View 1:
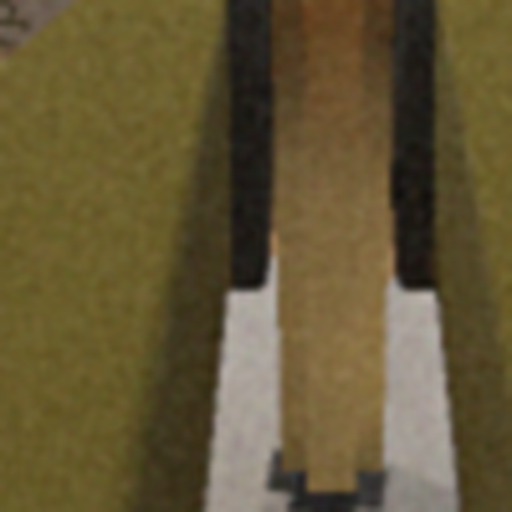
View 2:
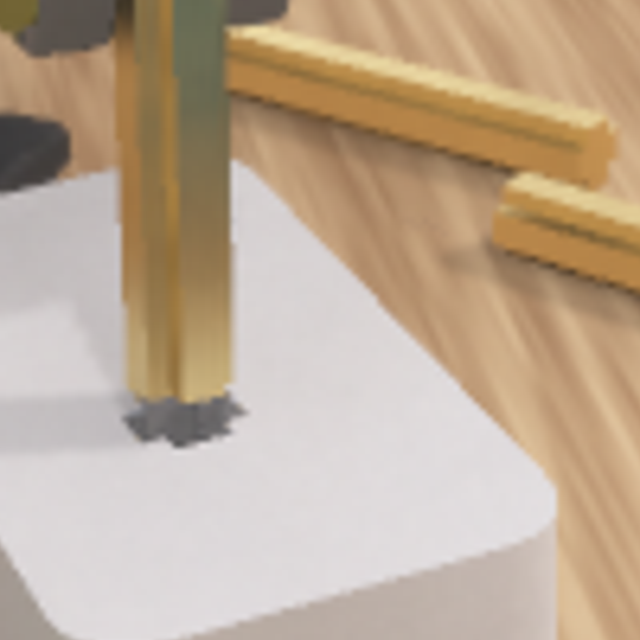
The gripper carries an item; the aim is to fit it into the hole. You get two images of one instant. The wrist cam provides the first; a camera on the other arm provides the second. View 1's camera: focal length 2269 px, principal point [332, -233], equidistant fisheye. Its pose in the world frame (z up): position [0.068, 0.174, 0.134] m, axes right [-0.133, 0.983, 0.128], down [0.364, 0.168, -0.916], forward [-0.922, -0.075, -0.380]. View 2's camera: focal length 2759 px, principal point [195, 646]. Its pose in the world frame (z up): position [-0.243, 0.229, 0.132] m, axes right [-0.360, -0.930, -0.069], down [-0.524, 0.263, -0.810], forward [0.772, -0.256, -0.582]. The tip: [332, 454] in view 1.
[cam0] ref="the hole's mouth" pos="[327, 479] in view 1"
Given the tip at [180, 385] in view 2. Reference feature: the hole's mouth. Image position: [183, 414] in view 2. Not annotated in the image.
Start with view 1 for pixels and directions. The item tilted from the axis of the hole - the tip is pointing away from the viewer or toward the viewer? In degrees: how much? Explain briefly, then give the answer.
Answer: If it were straight, the item would be seen about 51° from end-on
It's seen about 42° from end-on
Its rear end leans 51 - 42 = 9° toward the viewer, so its tip points away from the viewer
=> away, 9 degrees

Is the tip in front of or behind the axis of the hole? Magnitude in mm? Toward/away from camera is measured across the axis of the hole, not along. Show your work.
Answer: View 1: tip at [332, 454], hole at [327, 479]
View 2: tip at [180, 385], hole at [183, 414]
Let g be the gap along the axis, d the offset away from view 1's camera, and s the offset to the right in view 1
s ≈ 0.0 mm
In view 1 it looks 1.9 mm out along the axis: 0.76 g + 0.64 d = 1.9
In view 2 it looks 2.2 mm out along the axis: 0.86 g - 0.48 d - 0.18 s = 2.2
Solving: g = 2.5 mm, d = 0.0 mm
=> 0.0 mm

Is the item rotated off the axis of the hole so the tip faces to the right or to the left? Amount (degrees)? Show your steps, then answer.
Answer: Tip at [332, 454]
30 mm back along its center line: [332, 155]
If it were straight, that would be at [388, 121]
The difference has a component of 48.8 px to the left
At about 14.75 px/mm, that's 48.8 / 14.75 = 3.3 mm
Its rear end leans asin(3.3 / 30) = 6° that way, so its tip points to the right
=> right, 6 degrees
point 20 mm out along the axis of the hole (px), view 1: [363, 268]
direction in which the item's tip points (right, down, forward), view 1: [0.00, 0.86, 0.51]
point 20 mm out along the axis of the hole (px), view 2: [164, 182]
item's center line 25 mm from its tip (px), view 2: [171, 66]
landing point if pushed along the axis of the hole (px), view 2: [183, 414]
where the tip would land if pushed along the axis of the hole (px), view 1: [328, 479]
